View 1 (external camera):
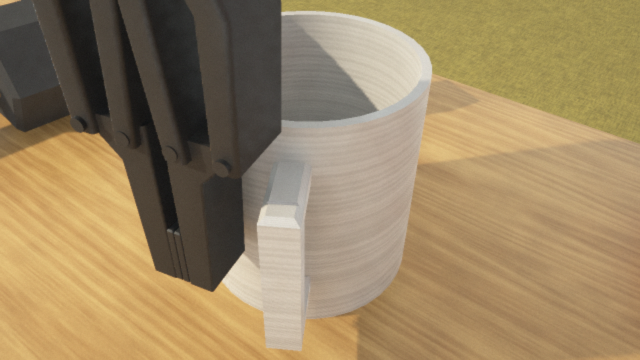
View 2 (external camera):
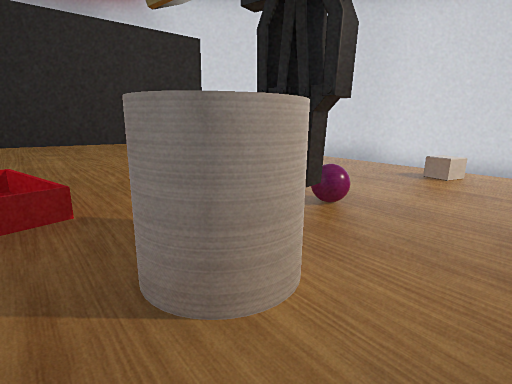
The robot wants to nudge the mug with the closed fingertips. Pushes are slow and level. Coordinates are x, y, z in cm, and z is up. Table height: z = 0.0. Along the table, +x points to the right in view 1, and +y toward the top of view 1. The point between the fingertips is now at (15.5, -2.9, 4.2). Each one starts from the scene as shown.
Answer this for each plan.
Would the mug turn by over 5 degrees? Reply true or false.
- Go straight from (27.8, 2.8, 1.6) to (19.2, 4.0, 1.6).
true
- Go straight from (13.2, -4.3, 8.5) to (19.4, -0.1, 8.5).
true
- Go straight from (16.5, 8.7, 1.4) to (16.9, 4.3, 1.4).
true
